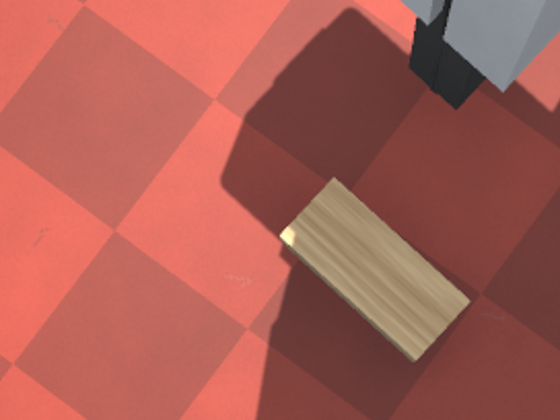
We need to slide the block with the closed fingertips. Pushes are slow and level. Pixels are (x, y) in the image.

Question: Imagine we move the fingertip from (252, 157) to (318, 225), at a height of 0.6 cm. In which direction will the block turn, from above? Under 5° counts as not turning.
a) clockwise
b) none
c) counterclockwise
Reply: b
